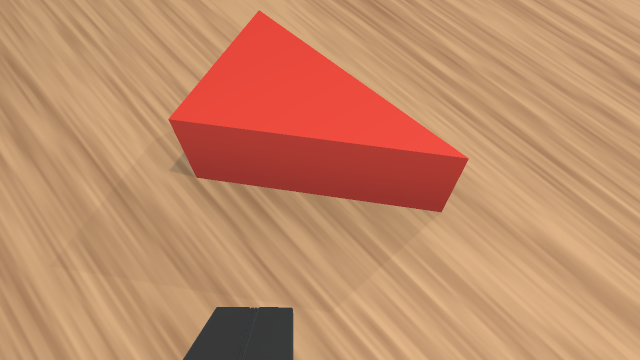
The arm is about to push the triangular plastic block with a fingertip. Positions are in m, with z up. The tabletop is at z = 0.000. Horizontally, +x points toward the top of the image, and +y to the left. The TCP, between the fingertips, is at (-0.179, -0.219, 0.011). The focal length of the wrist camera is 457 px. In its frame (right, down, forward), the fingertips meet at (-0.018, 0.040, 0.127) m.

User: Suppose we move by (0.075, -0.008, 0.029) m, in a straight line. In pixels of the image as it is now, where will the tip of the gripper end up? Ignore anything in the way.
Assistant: (285, 50)

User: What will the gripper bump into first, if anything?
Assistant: The triangular plastic block

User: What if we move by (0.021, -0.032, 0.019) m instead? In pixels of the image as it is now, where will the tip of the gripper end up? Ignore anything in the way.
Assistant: (371, 225)

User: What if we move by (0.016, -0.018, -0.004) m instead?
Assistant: (320, 271)

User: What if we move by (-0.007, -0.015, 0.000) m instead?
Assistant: (308, 349)
